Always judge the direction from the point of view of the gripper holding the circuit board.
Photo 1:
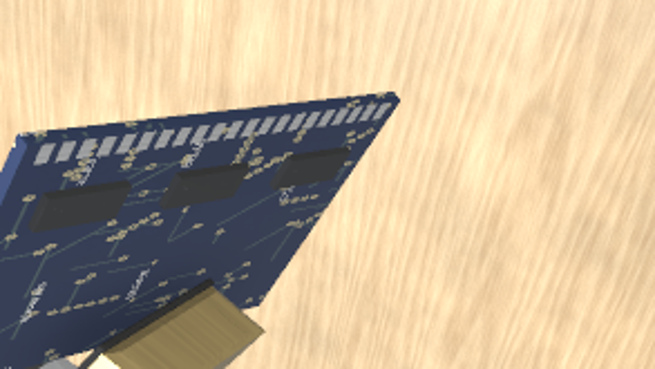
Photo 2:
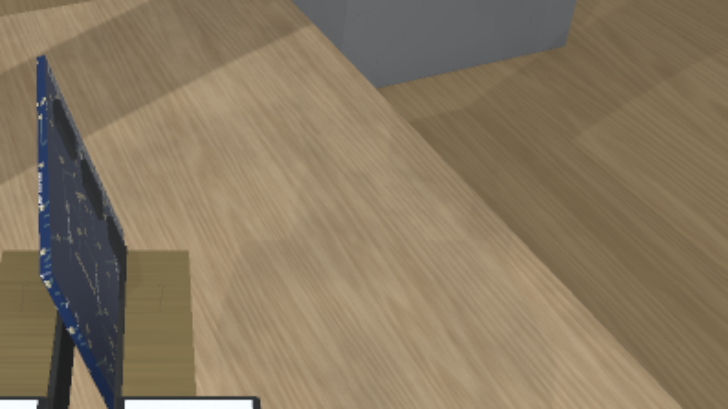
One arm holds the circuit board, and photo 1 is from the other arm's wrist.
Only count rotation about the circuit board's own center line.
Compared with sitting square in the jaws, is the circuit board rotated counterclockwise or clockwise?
Counterclockwise
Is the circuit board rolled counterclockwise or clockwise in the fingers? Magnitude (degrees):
Counterclockwise, 18°
